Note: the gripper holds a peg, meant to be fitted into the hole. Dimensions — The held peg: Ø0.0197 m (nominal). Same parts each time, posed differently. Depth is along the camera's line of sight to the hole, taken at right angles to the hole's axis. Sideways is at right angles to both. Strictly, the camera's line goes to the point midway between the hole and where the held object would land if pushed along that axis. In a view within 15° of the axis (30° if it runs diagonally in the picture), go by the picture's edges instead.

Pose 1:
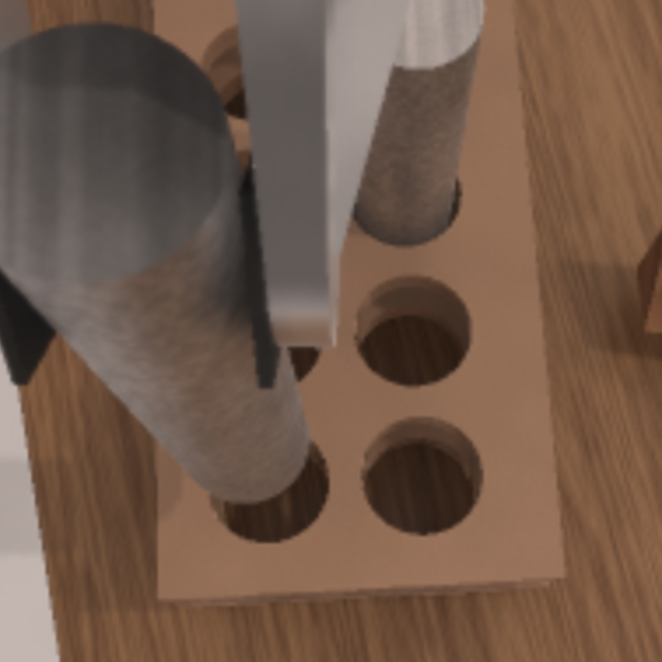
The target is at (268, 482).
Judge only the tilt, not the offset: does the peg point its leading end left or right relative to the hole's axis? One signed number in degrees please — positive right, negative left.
0.0

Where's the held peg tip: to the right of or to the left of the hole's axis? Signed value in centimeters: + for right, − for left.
0.00

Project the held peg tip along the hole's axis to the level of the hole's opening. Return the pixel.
(268, 482)

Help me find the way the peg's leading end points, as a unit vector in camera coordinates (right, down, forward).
[-0.01, 0.18, 0.98]

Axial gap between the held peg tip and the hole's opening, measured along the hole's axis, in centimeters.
Unclear when looking along the axis: roughly 1.40 to 3.10 cm. A side view would help.

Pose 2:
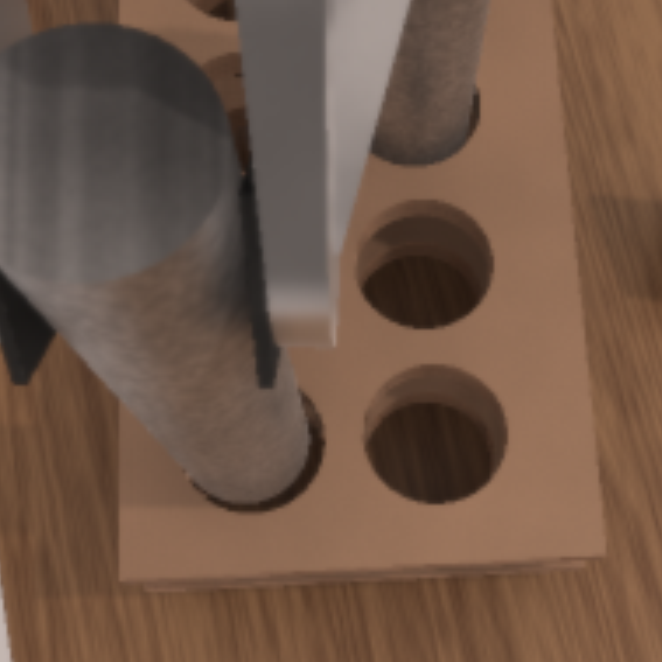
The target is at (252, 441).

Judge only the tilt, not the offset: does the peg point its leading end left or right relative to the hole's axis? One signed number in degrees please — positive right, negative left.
0.0

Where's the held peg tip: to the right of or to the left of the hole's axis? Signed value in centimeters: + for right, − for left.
-0.08

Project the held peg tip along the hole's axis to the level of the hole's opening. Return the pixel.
(248, 445)

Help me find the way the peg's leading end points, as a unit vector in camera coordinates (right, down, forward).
[-0.01, 0.18, 0.98]

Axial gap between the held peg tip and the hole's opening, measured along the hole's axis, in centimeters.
0.31 cm

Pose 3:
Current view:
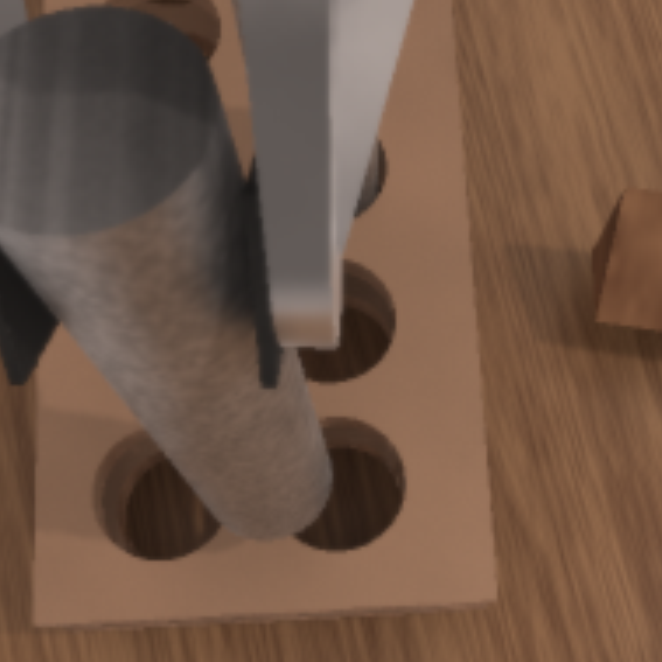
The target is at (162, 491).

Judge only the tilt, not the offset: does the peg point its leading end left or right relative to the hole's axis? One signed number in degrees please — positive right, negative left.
3.6

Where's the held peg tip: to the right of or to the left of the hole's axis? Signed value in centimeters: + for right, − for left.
1.89

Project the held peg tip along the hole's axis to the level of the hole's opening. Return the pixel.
(276, 494)

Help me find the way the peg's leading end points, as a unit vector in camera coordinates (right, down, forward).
[0.05, 0.29, 0.95]

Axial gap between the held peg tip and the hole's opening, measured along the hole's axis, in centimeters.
1.15 cm

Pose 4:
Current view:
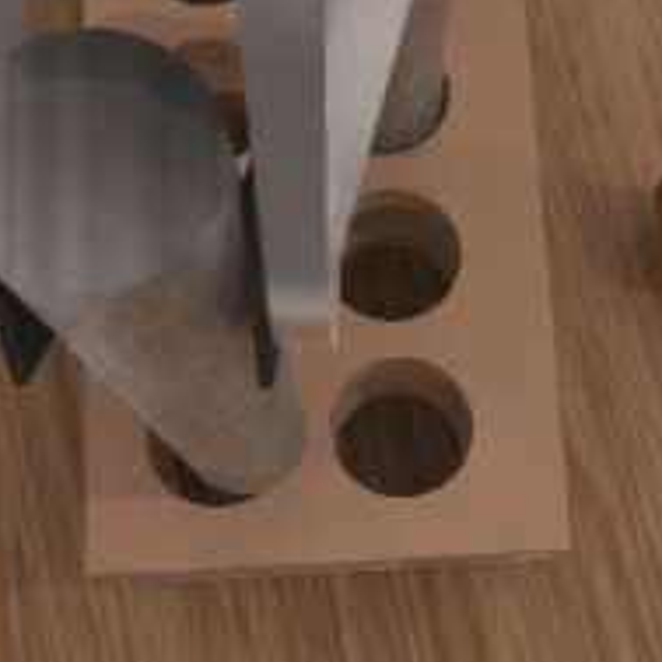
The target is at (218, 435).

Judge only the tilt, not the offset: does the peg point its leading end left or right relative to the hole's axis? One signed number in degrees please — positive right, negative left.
0.0

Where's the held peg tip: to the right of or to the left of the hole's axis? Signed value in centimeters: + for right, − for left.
0.48

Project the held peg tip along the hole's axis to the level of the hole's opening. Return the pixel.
(248, 436)

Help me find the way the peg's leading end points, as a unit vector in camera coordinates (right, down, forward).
[-0.01, 0.15, 0.99]

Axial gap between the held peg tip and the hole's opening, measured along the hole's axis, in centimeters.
0.32 cm

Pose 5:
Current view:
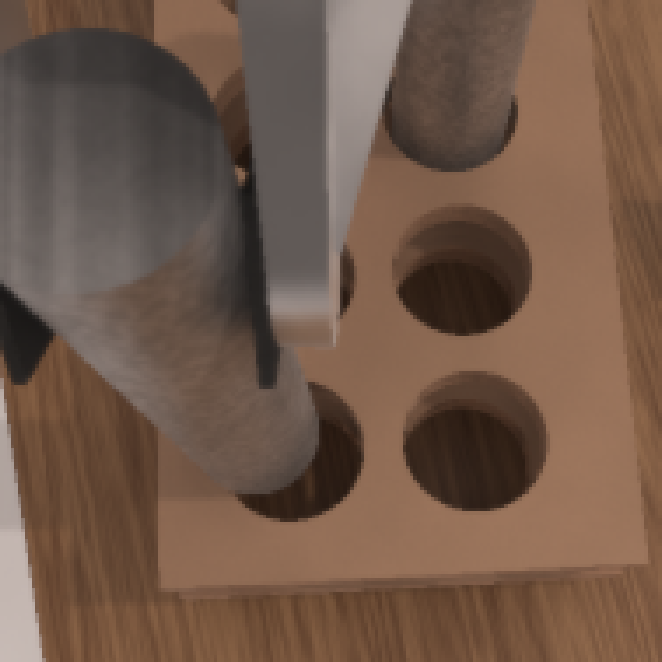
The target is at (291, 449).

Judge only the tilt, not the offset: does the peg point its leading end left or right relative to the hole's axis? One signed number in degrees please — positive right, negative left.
2.0

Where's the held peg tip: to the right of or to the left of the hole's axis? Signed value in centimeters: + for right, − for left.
-0.40

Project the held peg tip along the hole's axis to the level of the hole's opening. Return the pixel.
(257, 436)

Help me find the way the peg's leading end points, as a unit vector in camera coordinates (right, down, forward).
[0.01, 0.15, 0.99]

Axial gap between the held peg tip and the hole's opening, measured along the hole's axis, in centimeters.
0.25 cm

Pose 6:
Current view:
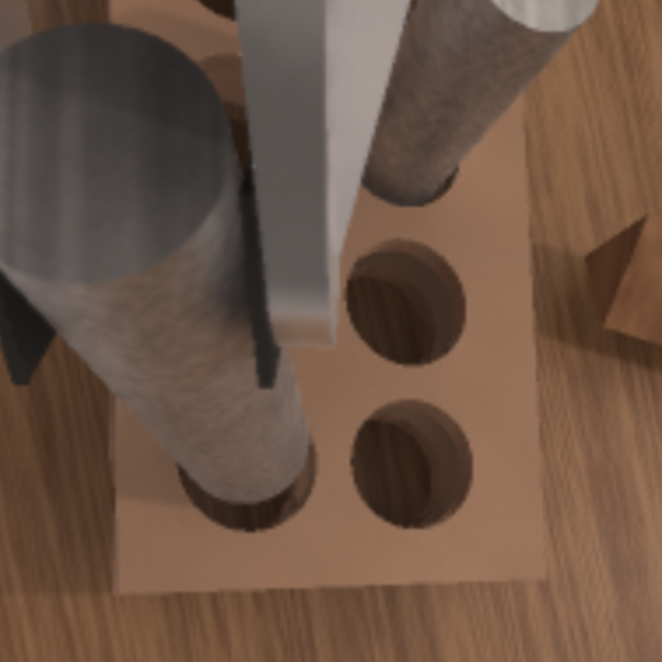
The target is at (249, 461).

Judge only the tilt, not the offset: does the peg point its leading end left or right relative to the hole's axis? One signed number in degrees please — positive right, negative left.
18.7

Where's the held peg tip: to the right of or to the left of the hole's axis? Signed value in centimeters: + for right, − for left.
-0.21

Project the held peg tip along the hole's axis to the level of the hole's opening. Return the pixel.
(236, 449)

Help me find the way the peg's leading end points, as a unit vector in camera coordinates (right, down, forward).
[-0.01, 0.18, 0.98]

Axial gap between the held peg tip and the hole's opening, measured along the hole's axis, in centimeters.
Unclear when looking along the axis: roughly 0.00 to 1.00 cm. A side view would help.

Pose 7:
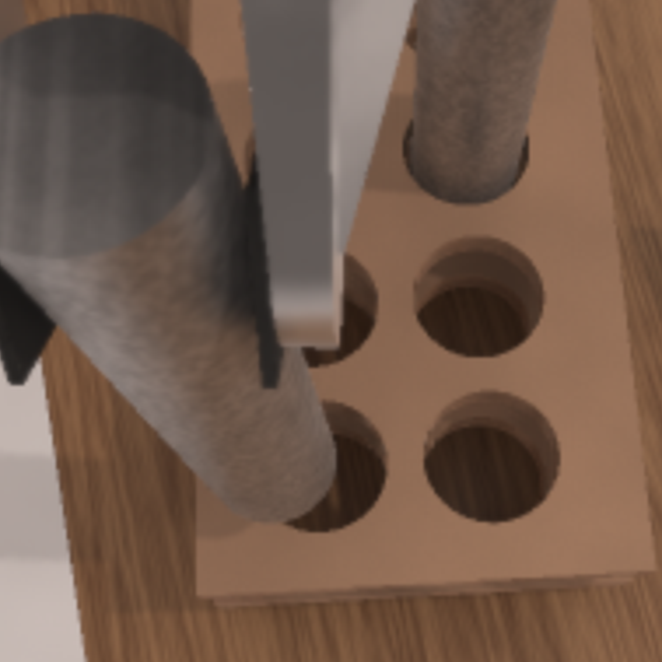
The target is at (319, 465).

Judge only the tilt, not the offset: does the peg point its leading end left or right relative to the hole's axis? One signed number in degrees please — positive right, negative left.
1.6

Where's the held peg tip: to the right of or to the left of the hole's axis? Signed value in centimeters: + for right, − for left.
-0.66

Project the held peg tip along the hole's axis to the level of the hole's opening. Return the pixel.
(282, 480)

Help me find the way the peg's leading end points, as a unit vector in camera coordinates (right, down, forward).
[0.06, 0.24, 0.97]

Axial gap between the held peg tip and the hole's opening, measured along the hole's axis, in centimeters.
1.22 cm

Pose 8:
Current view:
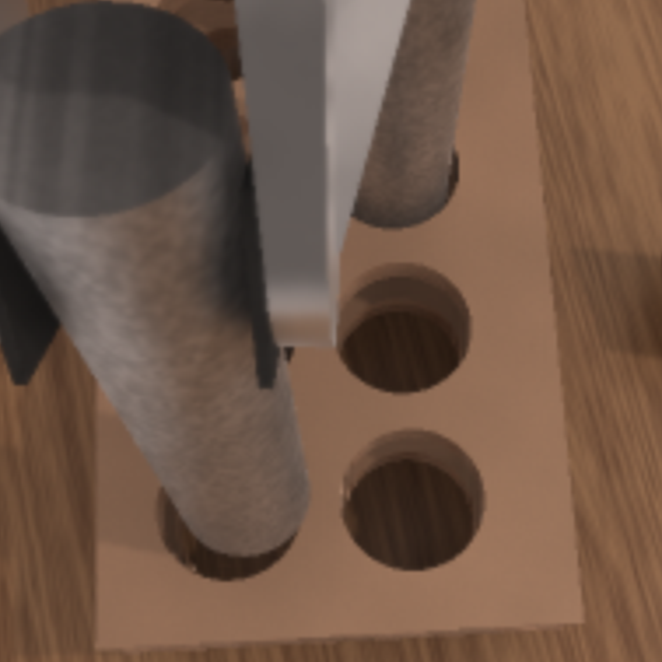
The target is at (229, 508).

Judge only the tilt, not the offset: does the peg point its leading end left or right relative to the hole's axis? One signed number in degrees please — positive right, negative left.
0.3

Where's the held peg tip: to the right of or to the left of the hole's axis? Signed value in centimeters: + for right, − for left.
0.33

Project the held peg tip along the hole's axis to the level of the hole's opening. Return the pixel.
(250, 501)

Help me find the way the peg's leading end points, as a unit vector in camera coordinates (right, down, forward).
[-0.01, 0.34, 0.94]

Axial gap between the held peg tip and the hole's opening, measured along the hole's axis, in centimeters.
Unclear when looking along the axis: roughly 0.00 to 0.70 cm. A side view would help.
